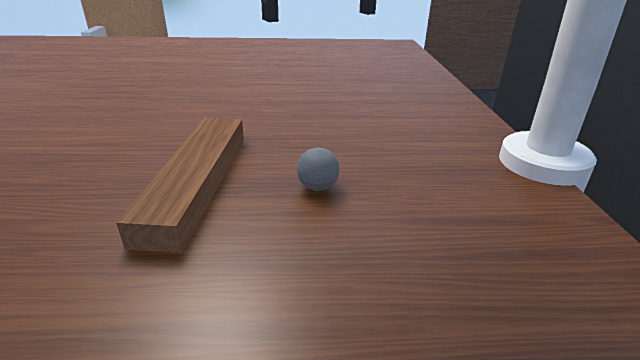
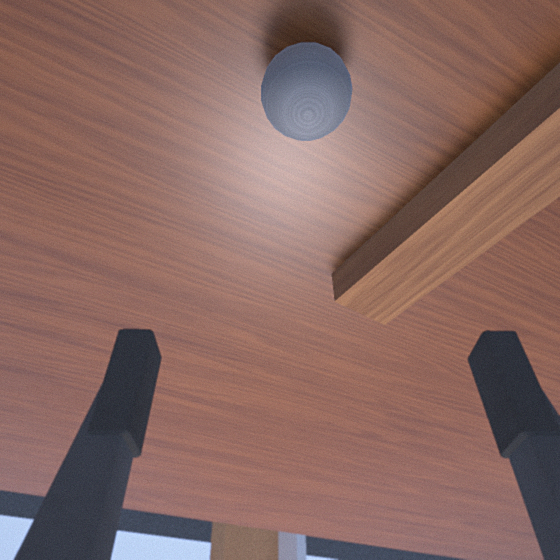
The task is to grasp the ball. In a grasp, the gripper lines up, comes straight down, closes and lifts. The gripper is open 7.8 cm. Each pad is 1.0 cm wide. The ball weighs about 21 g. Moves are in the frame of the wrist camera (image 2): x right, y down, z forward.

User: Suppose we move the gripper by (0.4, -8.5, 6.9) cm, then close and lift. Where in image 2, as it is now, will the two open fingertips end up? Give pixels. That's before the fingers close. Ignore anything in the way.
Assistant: (215, 107) and (409, 109)

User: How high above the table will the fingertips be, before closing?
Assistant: 4.5 cm

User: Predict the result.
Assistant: The fingers miss it, and close on air.
